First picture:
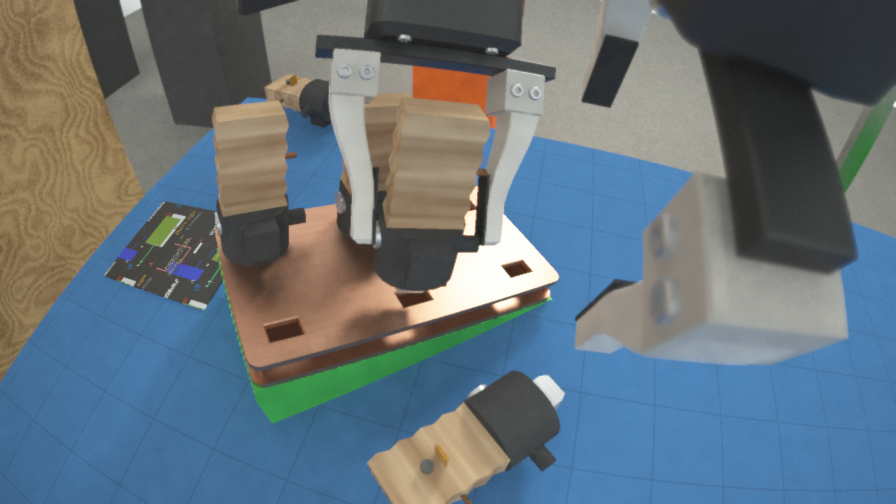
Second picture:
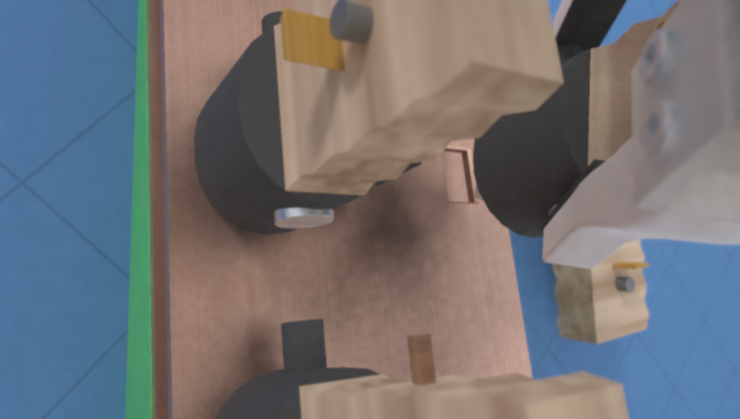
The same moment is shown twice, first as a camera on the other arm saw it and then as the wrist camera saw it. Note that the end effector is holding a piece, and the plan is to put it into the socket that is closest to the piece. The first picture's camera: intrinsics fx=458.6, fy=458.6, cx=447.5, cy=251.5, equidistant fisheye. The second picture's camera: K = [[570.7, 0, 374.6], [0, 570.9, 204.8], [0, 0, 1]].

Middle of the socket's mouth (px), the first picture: [414, 296]
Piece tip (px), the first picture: [409, 287]
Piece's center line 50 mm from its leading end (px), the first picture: [428, 191]
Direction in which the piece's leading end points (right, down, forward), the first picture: [-0.19, 0.76, 0.62]
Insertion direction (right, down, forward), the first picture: [-0.21, 0.74, 0.64]
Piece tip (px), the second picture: [486, 182]
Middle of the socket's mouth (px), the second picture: [459, 174]
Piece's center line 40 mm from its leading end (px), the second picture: [622, 124]
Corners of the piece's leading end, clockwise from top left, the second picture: [478, 159], [497, 168], [494, 205], [474, 197]
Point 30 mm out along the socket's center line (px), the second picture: [547, 135]
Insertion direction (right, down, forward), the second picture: [-0.54, 0.25, 0.81]
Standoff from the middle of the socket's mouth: 8 mm
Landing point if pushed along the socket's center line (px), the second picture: [465, 191]
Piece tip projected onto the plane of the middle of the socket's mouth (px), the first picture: [406, 300]
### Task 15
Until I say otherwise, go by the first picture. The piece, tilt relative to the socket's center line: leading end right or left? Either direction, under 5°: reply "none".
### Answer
none
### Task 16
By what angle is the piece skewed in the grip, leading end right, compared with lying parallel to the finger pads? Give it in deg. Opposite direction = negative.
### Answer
0
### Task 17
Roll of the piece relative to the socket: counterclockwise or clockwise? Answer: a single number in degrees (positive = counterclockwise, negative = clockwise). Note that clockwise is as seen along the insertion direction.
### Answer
-18
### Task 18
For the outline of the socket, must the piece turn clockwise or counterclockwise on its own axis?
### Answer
Counterclockwise
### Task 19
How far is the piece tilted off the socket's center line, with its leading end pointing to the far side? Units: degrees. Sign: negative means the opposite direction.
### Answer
-2
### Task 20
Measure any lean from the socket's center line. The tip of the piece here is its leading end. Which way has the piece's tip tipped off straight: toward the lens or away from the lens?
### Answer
Toward the lens, by 2°.
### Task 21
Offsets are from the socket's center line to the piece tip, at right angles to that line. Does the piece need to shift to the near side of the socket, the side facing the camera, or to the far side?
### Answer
far
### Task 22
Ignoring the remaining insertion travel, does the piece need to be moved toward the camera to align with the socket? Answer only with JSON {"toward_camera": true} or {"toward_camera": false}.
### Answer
{"toward_camera": false}
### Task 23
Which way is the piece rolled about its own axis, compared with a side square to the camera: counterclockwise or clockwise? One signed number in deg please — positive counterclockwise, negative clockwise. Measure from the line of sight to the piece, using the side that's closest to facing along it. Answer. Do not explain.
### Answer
17
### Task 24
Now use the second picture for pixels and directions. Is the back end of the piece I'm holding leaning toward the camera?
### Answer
Yes.
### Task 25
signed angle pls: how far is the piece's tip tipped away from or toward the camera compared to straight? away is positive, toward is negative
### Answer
+2°
